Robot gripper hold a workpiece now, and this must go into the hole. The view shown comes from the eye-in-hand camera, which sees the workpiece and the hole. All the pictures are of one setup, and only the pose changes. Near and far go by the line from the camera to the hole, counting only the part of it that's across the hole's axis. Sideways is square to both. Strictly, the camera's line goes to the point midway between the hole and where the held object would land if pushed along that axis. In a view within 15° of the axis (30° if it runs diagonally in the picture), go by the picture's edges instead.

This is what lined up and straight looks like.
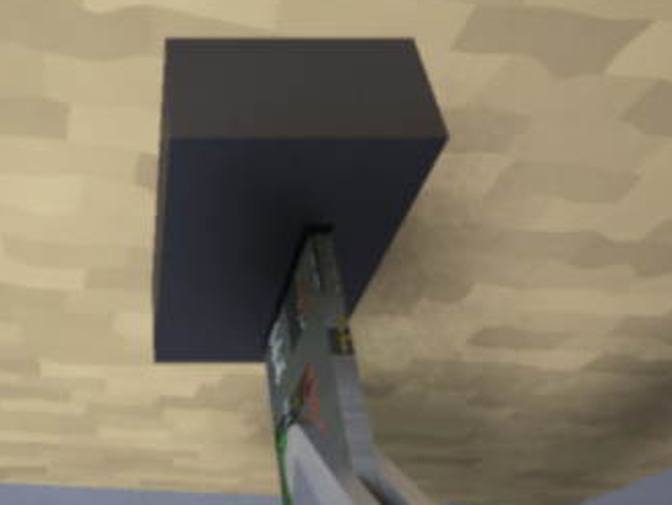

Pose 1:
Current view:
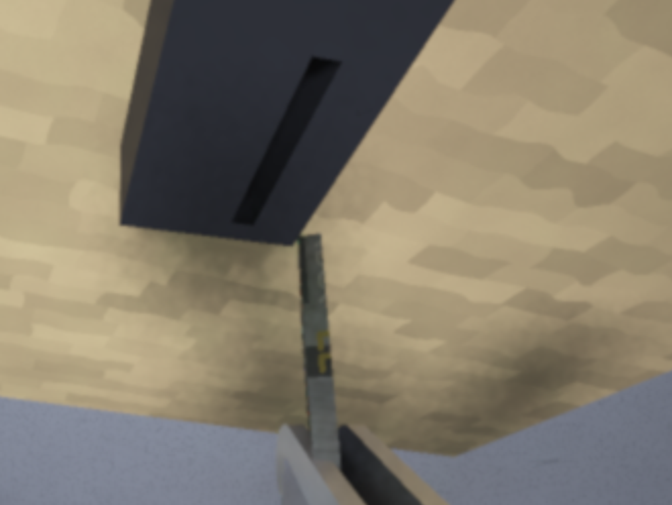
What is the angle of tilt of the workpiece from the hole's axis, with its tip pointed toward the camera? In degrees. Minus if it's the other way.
7.1

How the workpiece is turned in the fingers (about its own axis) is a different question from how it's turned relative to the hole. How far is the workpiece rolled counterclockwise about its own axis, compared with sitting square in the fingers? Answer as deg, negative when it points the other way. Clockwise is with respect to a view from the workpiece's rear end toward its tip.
16.2

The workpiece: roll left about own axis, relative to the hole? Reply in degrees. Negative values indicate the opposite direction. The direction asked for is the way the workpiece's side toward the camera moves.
26.1

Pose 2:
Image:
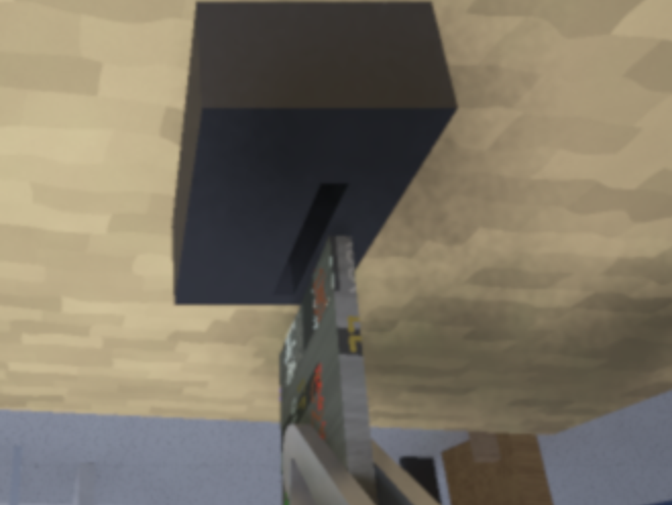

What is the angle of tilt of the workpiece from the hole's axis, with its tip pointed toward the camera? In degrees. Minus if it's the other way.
-8.8

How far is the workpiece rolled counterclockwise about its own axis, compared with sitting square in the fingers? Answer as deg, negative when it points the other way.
-0.4

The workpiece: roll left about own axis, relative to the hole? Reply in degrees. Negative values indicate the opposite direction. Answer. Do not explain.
0.0

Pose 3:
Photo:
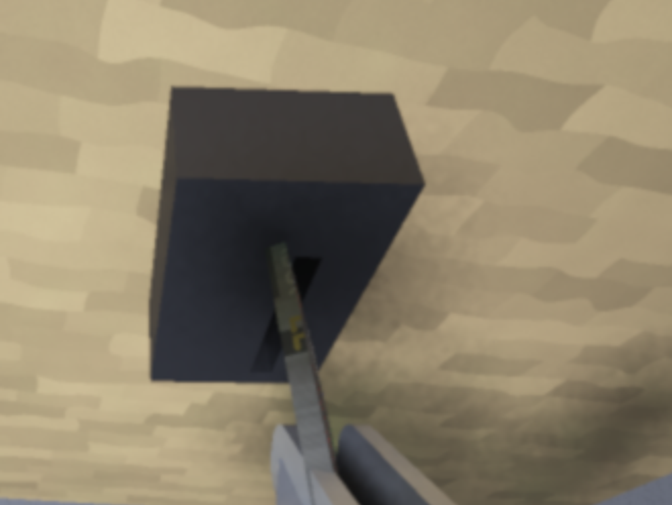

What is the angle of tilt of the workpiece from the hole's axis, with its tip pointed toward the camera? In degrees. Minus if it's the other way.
-2.6

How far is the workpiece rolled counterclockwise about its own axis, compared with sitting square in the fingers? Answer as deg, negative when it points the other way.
22.6

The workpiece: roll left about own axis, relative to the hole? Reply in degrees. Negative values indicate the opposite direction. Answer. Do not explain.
24.7

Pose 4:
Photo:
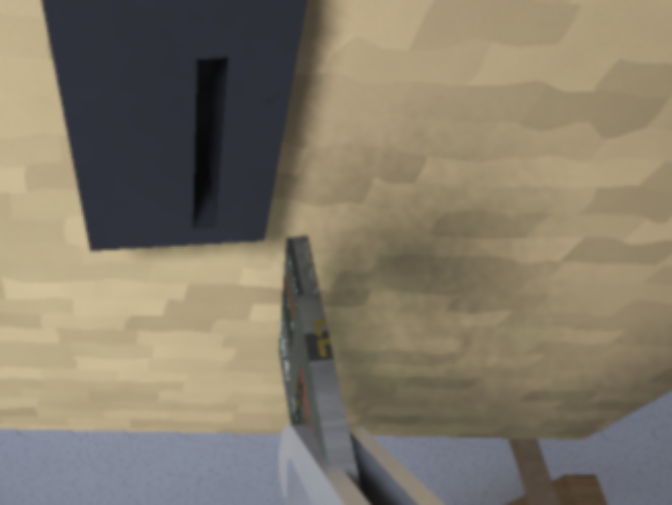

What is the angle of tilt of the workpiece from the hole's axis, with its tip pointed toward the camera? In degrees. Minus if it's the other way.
2.0

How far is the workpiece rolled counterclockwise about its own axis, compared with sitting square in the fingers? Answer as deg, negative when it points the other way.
10.7

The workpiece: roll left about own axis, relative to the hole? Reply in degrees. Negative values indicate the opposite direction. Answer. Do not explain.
6.4

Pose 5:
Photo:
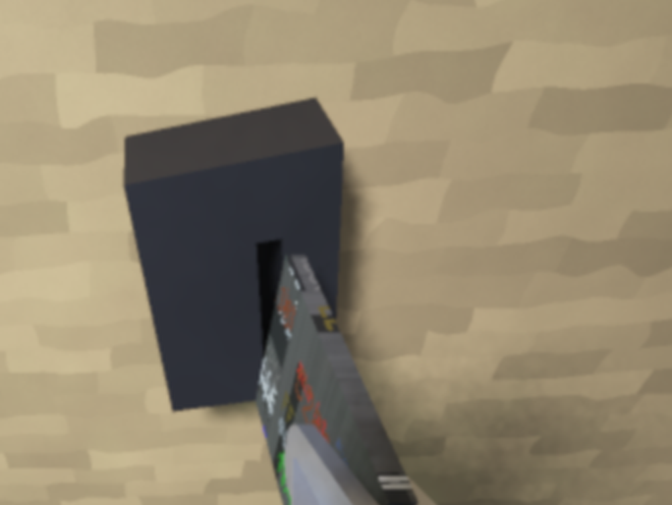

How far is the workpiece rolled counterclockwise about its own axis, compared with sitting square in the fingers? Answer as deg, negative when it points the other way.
-0.1

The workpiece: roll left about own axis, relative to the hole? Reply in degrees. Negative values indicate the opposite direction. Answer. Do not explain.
-11.6

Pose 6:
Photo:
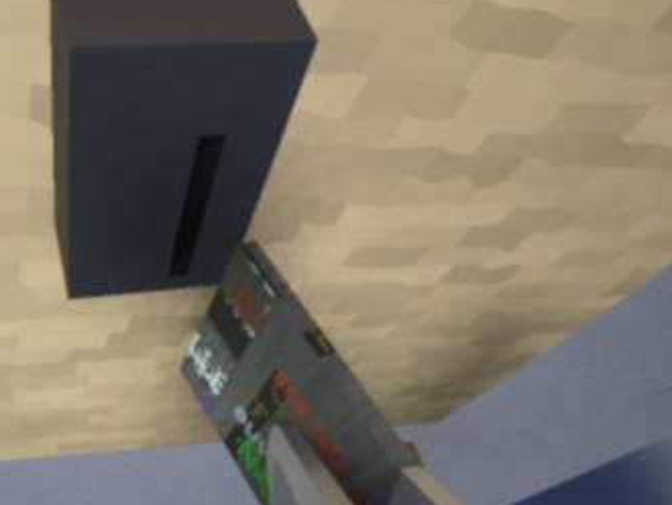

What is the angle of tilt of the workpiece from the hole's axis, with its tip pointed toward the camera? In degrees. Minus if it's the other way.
6.3

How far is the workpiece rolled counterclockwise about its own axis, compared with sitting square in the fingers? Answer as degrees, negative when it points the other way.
-11.7

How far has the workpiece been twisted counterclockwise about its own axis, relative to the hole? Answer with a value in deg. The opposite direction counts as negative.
-5.8

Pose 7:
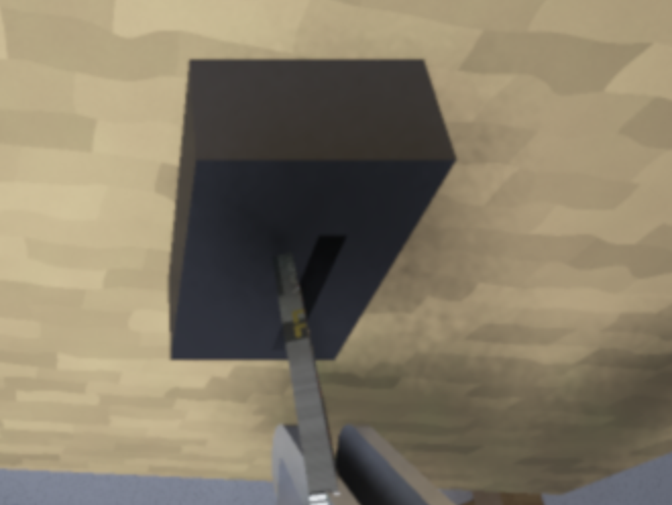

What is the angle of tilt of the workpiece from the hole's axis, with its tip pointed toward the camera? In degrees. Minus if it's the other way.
-16.6

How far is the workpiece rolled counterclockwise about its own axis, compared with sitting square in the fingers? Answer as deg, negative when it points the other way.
21.2

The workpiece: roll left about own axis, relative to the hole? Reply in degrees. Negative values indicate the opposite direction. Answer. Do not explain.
21.8
